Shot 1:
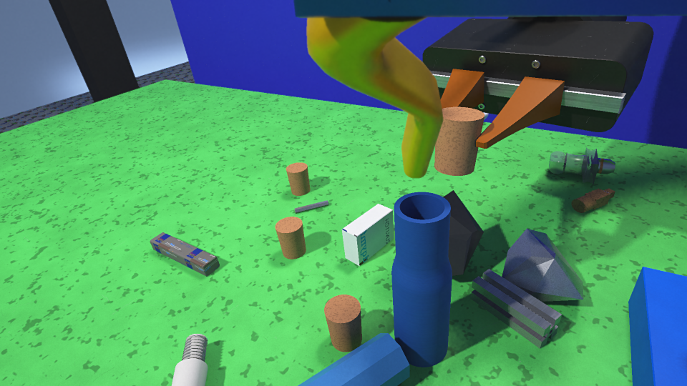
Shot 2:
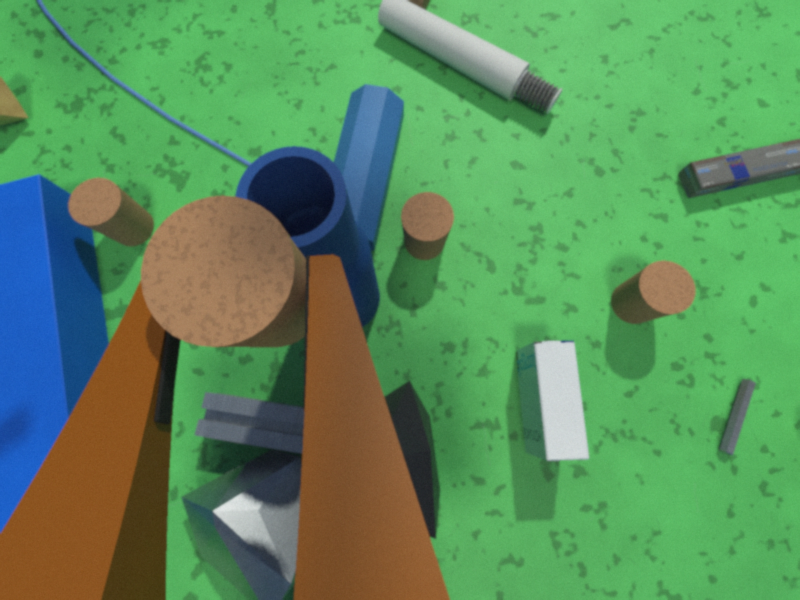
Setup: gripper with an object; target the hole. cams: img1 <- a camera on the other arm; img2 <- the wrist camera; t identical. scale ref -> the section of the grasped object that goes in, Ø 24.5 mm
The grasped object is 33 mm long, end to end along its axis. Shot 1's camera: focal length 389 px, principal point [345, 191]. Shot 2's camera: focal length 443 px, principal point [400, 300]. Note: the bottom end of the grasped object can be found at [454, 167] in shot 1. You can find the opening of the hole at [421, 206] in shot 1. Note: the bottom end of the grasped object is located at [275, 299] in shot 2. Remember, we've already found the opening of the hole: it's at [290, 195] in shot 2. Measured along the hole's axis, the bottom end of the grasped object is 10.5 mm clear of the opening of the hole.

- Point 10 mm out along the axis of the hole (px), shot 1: [422, 191]
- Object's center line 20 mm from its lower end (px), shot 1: [457, 135]
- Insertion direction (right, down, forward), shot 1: [0.10, 0.85, 0.52]
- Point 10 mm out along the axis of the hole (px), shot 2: [281, 177]
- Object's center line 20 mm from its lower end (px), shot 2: [245, 283]
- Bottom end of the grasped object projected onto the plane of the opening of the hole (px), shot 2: [286, 309]
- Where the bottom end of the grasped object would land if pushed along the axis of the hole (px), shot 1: [453, 182]

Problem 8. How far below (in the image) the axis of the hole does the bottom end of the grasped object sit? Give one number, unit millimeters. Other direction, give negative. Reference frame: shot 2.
32.8

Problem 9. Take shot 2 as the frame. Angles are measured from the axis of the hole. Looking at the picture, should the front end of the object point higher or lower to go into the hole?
lower

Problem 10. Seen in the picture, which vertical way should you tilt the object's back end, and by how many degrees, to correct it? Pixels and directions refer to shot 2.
Up, 4.7°

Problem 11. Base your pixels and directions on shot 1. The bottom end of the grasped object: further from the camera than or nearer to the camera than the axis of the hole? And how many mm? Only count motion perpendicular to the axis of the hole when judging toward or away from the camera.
27.8 mm further

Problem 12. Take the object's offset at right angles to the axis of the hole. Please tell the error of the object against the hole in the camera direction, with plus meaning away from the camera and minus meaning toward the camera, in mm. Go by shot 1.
+27.8 mm

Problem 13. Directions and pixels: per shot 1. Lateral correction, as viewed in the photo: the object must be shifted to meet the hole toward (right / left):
Left

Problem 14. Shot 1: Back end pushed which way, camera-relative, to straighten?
Toward the camera.

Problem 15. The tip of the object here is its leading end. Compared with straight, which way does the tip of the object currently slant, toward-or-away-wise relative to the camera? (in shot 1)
Toward the camera
